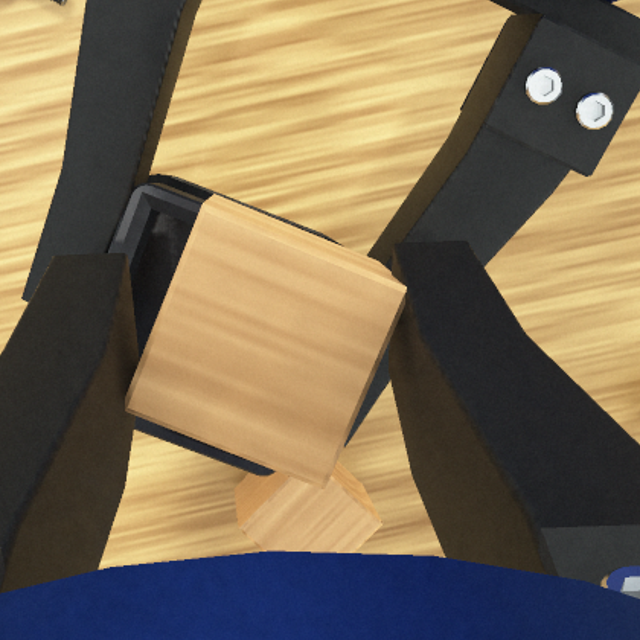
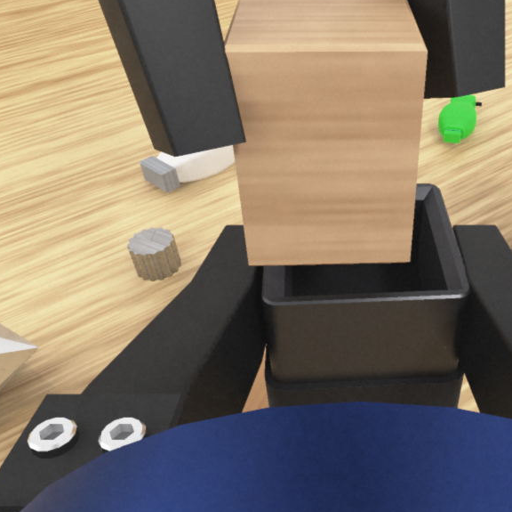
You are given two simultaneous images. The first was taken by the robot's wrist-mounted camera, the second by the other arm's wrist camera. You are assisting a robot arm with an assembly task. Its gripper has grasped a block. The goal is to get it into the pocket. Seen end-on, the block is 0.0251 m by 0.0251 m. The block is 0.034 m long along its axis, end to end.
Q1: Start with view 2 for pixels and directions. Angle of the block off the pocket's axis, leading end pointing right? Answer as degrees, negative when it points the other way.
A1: 0
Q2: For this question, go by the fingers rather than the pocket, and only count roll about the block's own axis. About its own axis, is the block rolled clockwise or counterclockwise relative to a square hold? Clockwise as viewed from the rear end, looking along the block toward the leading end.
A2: Clockwise
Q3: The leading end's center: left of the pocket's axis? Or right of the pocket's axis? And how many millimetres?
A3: Left, 5.8 mm
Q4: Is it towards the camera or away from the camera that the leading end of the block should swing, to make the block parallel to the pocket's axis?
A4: Away
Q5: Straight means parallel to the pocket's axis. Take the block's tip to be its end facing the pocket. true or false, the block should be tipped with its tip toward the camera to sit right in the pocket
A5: false
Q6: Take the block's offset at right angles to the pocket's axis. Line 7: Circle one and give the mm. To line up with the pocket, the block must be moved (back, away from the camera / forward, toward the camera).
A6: Back, away from the camera, 7.9 mm
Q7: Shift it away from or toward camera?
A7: Away
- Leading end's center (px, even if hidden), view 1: x=263, y=308
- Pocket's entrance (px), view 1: x=206, y=332
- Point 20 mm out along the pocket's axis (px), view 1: x=200, y=353
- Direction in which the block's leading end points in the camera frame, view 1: [0.00, -0.15, 0.99]
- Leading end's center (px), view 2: x=328, y=221
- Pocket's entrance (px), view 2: x=360, y=235
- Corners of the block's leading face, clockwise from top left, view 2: x=264, y=187, x=390, y=185, x=404, y=262, x=254, y=266
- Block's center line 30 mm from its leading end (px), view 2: x=324, y=43
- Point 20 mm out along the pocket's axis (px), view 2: x=362, y=140
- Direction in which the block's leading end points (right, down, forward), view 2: [-0.01, 0.76, 0.64]
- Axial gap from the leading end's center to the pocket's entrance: 8.9 mm
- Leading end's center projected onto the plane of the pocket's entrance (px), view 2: x=329, y=261
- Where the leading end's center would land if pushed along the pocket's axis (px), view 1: x=262, y=301
